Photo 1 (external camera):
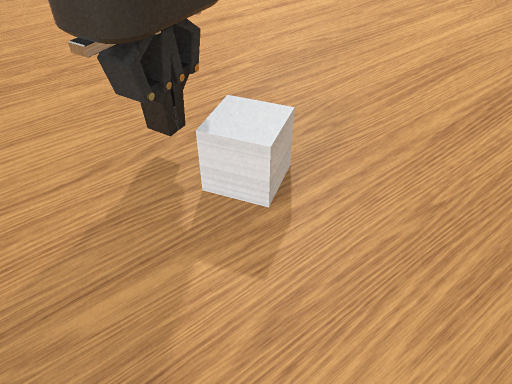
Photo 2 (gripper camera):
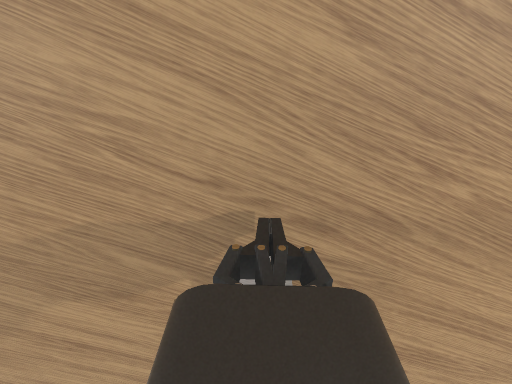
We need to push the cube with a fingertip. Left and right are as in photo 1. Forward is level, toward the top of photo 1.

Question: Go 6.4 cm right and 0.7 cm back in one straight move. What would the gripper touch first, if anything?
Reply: The cube
